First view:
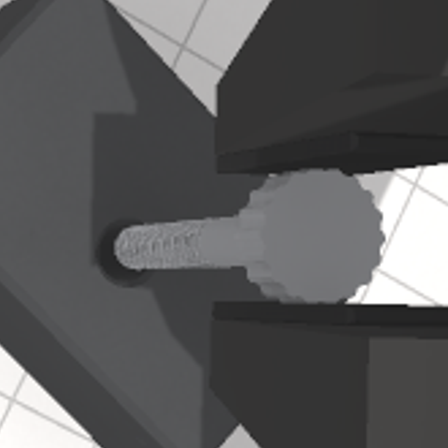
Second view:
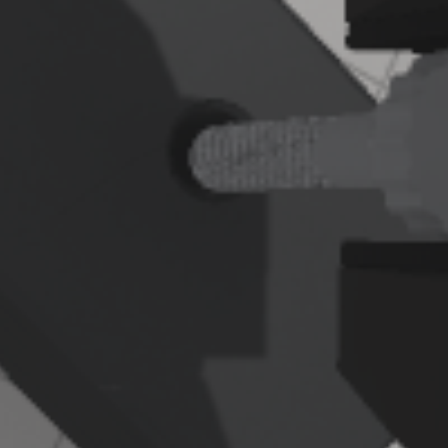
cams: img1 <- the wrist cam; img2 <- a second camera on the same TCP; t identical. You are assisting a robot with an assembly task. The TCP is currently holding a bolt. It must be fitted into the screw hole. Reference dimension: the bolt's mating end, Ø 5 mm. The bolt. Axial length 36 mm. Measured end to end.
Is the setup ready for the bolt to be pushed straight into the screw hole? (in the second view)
Yes. It's lined up and straight, so guide it straight in.
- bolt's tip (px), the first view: (134, 247)
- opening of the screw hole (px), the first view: (128, 252)
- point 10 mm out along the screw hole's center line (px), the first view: (169, 250)
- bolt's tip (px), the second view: (218, 157)
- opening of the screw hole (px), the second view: (215, 150)
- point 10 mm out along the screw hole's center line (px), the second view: (277, 146)
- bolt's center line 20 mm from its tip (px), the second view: (353, 151)
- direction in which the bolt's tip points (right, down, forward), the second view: [-0.20, -0.02, 0.98]
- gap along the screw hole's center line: 1.1 mm
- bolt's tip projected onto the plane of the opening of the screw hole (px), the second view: (212, 158)
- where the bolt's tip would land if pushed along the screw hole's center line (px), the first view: (129, 247)
